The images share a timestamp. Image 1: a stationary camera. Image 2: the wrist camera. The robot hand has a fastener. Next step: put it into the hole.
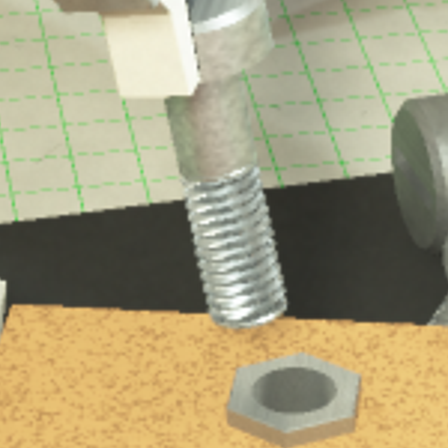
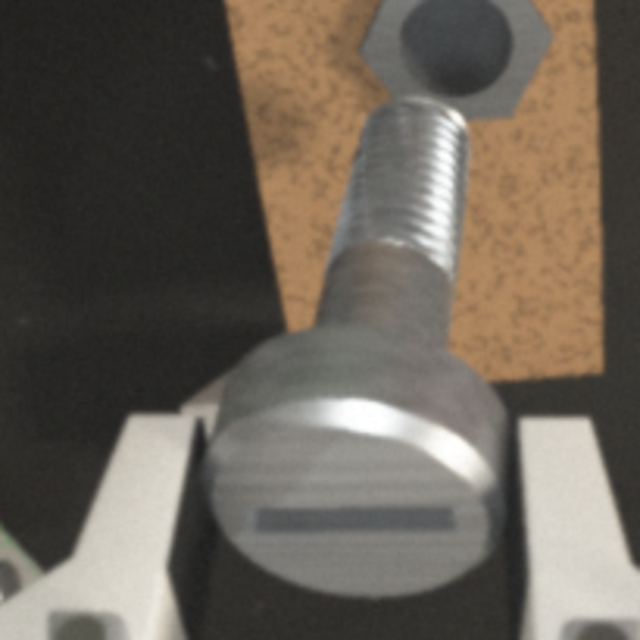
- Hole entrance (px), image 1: [294, 390]
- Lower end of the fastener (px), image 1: [249, 313]
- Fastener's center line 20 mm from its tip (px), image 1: [230, 221]
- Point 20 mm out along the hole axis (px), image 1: [292, 303]
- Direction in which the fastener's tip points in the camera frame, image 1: [0.20, 0.94, 0.29]
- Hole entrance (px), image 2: [456, 44]
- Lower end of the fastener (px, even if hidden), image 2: [416, 140]
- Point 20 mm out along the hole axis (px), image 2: [459, 89]
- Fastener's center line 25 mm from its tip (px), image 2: [395, 252]
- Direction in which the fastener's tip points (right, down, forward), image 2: [0.08, -0.77, 0.64]
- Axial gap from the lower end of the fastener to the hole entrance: 1.3 cm
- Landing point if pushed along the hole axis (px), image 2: [416, 108]
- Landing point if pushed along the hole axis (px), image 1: [250, 369]

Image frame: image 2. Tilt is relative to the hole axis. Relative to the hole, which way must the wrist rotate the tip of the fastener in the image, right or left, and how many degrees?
Left, 5.7 degrees

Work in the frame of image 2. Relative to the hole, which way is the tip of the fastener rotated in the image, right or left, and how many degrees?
Right, 5.7 degrees

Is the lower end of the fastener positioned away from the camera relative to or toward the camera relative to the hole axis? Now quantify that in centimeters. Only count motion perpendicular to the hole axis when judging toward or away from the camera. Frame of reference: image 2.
1.0 cm away

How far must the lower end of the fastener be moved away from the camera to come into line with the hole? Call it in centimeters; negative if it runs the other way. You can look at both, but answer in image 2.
-1.0

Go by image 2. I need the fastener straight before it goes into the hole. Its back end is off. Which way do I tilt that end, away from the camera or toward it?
Toward the camera.

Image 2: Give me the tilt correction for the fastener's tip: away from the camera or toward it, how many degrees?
Away from the camera, 10.9°

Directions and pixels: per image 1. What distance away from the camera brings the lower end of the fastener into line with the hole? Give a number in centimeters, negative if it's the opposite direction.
-0.8

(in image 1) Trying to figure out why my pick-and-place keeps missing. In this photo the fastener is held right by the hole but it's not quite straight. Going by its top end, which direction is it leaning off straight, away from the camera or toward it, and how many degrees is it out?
Away from the camera, 8.0°

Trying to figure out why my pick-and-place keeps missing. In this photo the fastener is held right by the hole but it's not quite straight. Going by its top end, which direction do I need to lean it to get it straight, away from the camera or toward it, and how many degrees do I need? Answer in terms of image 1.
Toward the camera, 8.0°
